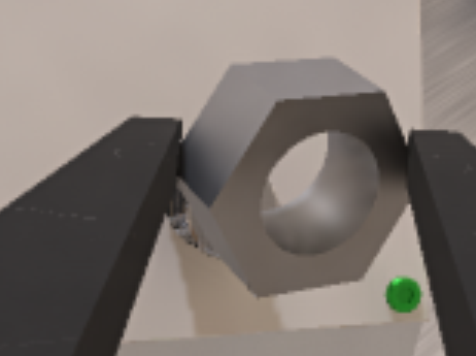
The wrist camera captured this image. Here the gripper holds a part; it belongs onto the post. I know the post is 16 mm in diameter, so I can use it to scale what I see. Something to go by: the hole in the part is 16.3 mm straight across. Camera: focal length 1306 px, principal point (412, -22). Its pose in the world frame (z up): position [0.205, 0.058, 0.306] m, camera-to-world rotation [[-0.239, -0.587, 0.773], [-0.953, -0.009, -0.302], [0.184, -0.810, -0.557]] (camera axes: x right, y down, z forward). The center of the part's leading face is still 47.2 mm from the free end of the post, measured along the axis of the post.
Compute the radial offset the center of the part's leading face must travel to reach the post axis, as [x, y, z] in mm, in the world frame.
[-6.8, -3.0, -7.3]
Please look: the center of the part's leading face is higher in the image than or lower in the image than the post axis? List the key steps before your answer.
Leading end at (273, 152), post at (234, 212)
Gap along the axis ≈ 47.2 mm
Pushed straight on, it lands at (215, 151)
Its miss has a component of 60.6 px toward the top of the picture
Scale that way ≈ 6.13 px/mm
Offset = 60.6 / 6.13 = 9.9 mm
=> higher
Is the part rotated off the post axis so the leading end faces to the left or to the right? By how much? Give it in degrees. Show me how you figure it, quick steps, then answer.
Leading end at (273, 152)
10 mm back along its center line: (307, 182)
If it were straight, that would be at (289, 152)
The difference has a component of 21.0 px to the right
At about 7.88 px/mm, that's 21.0 / 7.88 = 2.7 mm
Its rear end leans asin(2.7 / 10) = 16° that way, so its leading end points to the left
=> 16° left
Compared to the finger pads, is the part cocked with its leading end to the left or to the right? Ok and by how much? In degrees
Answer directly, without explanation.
28° left
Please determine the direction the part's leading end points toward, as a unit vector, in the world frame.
[0.91, 0.26, -0.33]
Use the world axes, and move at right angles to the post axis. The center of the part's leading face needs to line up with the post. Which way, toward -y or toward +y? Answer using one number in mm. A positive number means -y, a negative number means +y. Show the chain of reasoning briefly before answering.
Move to the right ≈ 3.3 mm, along [-0.02, -1.00, -0.02]
Move toward the bottom of the picture ≈ 9.9 mm, along [-0.68, 0.03, -0.73]
y: 3.3 × -1.0 + 9.9 × 0.03 = -3.0 mm
=> 3.0
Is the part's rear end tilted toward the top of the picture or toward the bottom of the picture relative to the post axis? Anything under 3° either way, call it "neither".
down
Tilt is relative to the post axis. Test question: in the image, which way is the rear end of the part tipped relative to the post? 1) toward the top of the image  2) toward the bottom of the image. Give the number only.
2
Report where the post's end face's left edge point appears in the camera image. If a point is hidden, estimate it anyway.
(190, 212)
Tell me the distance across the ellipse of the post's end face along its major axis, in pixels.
90
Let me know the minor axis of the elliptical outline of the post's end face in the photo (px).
86
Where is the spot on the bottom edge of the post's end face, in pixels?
(233, 256)
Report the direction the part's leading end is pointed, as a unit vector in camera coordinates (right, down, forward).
[-0.52, -0.27, 0.81]
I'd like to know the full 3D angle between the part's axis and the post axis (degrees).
27
